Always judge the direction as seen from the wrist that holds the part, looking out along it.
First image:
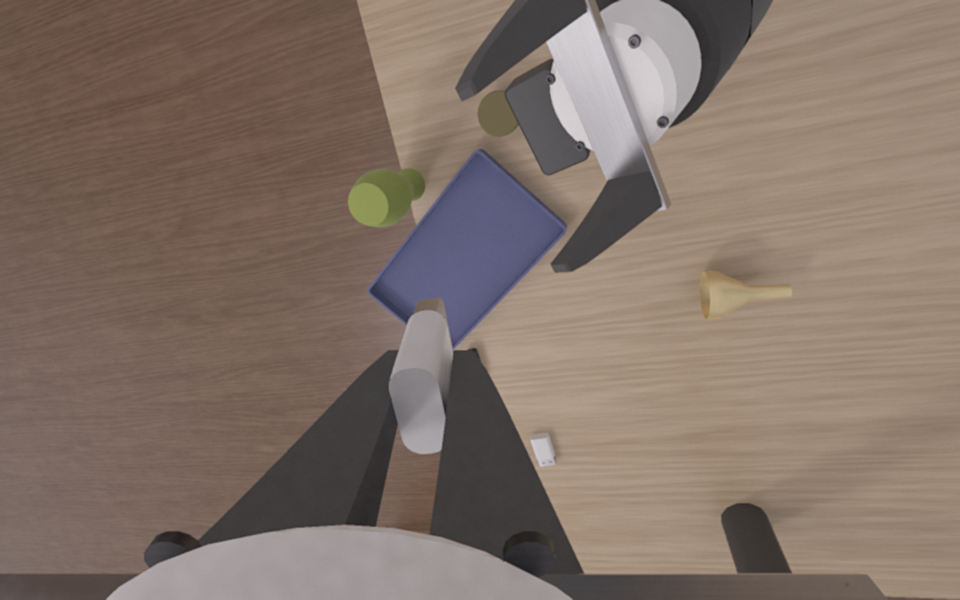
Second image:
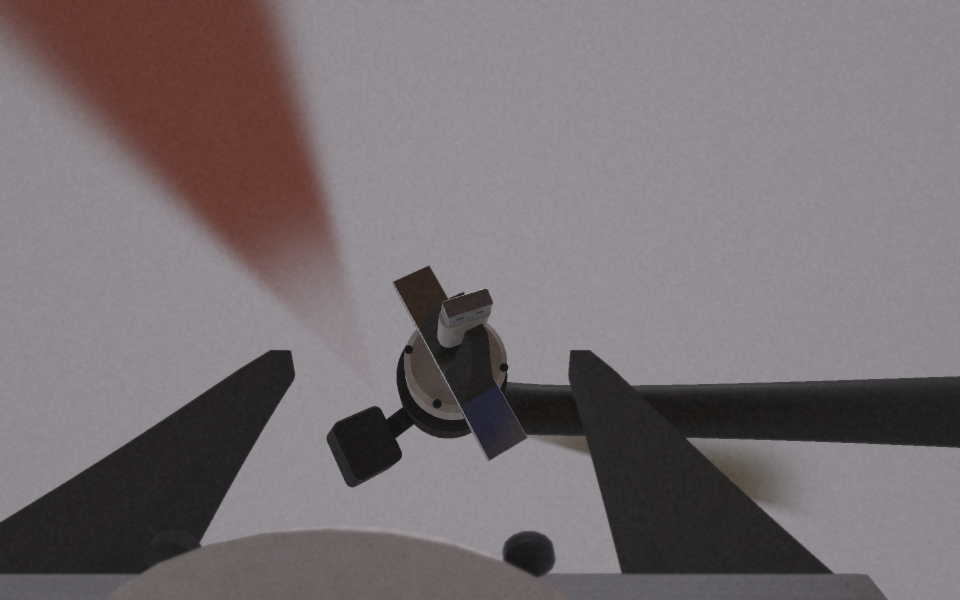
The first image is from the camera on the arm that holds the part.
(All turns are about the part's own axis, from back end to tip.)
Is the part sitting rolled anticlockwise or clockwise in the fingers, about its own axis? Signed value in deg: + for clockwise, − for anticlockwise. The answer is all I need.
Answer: -9
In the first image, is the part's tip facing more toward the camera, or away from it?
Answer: Away
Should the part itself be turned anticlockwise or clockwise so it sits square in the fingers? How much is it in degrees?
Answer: Clockwise, 9°
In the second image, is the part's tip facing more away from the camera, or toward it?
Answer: Toward
